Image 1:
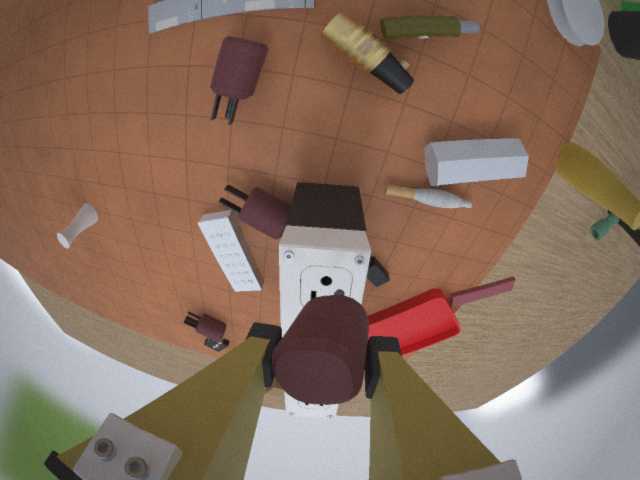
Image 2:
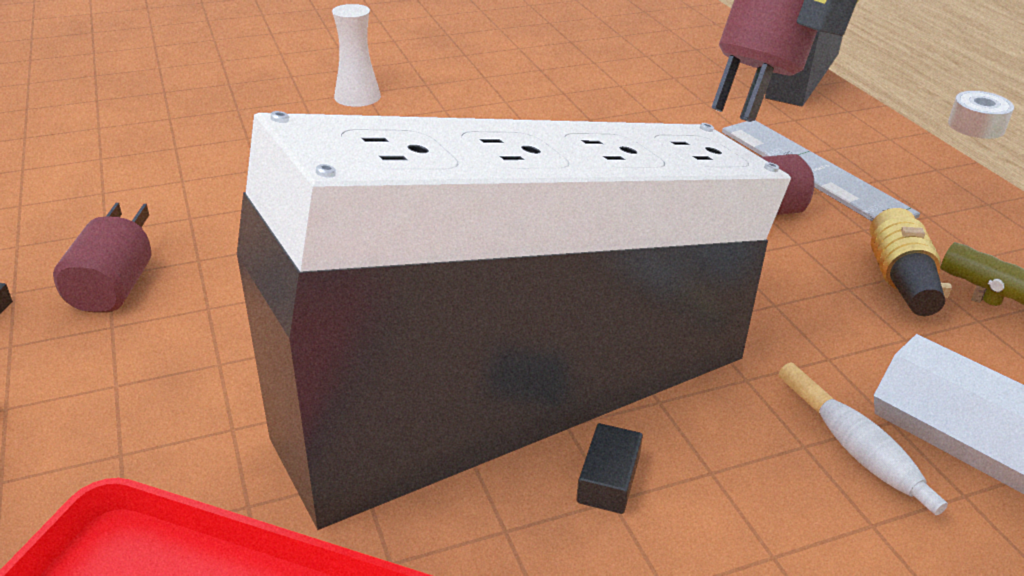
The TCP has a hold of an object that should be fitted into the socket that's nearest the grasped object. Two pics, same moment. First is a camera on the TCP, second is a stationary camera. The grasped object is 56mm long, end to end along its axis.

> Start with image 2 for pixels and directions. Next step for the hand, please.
Swing the object's back end 18 deg nearer to the camera, pivoting on its leading end. Twist it 16 deg clockwise, as seen from its back end. Move the object 8.3 mm to the left and 2.8 mm further from the camera. Then push it straight in.
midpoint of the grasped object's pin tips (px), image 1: [341, 304]
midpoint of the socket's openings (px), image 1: [325, 289]
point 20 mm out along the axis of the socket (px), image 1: [324, 313]
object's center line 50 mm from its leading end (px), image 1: [318, 367]
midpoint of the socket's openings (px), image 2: [701, 150]
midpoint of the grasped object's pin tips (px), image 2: [738, 117]
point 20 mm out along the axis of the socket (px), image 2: [720, 97]
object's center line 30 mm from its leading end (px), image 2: [769, 31]
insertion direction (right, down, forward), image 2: [-0.23, 0.85, 0.48]
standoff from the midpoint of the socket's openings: 16.0 mm
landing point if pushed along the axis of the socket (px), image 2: [723, 160]
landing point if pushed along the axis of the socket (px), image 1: [340, 285]

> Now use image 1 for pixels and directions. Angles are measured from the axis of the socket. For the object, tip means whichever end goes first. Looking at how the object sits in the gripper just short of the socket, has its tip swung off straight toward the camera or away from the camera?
Its tip has swung 14° away from the camera.

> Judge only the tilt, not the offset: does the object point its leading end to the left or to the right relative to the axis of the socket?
right

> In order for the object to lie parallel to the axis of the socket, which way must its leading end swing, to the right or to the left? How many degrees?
left, 10 deg
